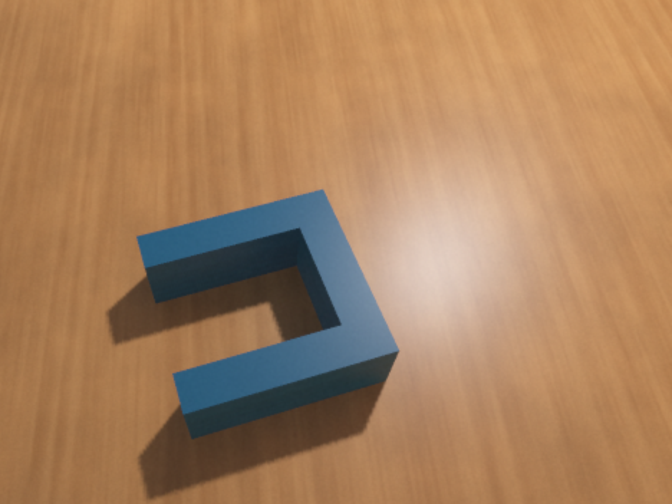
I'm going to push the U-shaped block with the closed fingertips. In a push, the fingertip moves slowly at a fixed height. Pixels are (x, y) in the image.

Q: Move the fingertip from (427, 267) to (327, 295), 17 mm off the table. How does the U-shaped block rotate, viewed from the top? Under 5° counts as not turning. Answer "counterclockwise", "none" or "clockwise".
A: none
